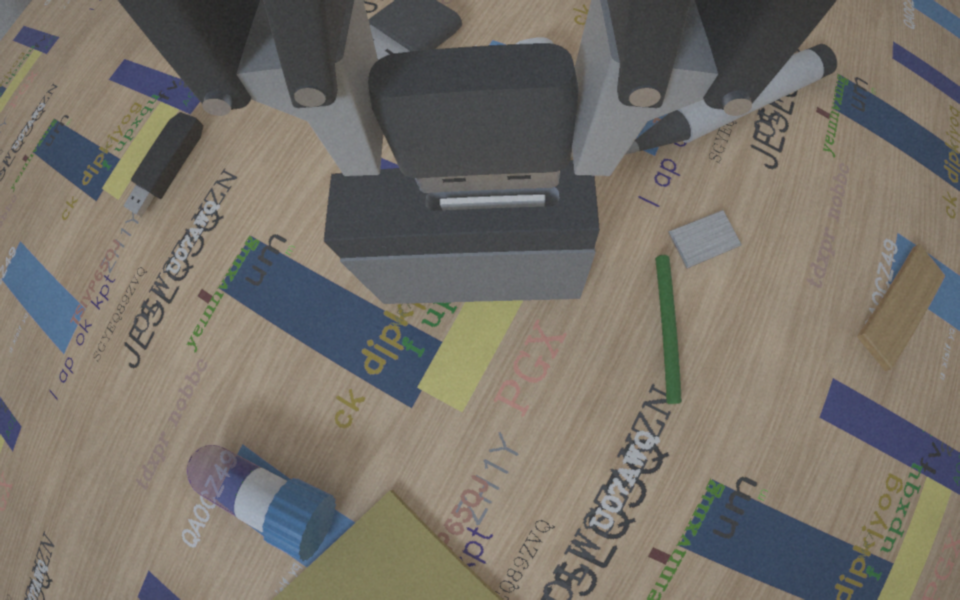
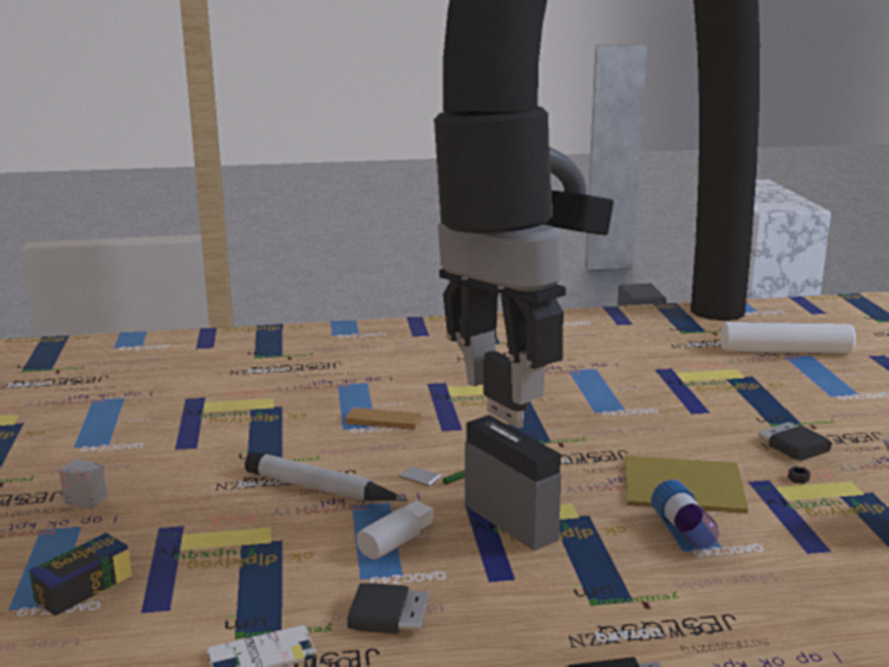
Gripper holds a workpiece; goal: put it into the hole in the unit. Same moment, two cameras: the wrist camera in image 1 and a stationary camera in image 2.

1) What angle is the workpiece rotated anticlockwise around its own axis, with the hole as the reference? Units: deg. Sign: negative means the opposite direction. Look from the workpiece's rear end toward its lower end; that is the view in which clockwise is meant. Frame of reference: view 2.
0
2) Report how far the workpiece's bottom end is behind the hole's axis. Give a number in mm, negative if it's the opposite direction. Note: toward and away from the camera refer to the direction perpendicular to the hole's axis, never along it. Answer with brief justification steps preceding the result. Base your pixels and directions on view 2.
View 2: lower end at [504, 418], hole at [504, 431]
View 1: lower end at [488, 181], hole at [491, 197]
Let g be the gap along the axis, d the offset away from view 2's camera, and s the offset to the right in view 2
s ≈ 0.2 mm
In view 2 it looks 8.3 mm out along the axis: 0.89 g + 0.45 d = 8.3
In view 1 it looks 4.0 mm out along the axis: 0.45 g - 0.67 d - 0.6 s = 4.0
Solving: g = 9.3 mm, d = 0.1 mm
Answer: 0.1
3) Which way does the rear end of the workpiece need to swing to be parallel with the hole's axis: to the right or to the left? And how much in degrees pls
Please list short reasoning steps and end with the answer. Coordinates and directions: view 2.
Lower end at [504, 418]
30 mm back along its center line: [505, 374]
If it were straight, that would be at [505, 374]
The difference has a component of 0.2 px to the left
At about 1.62 px/mm, that's 0.2 / 1.62 = 0.1 mm
Its rear end leans asin(0.1 / 30) = 0° that way
Answer: 0°
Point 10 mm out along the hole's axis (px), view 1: [488, 178]
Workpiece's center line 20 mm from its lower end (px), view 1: [480, 133]
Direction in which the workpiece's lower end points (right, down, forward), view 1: [0.10, 0.27, 0.96]
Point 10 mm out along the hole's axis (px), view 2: [504, 417]
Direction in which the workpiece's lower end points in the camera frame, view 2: [0.01, 0.93, 0.36]
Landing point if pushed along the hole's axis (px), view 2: [504, 431]
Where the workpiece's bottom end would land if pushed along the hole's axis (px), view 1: [491, 198]
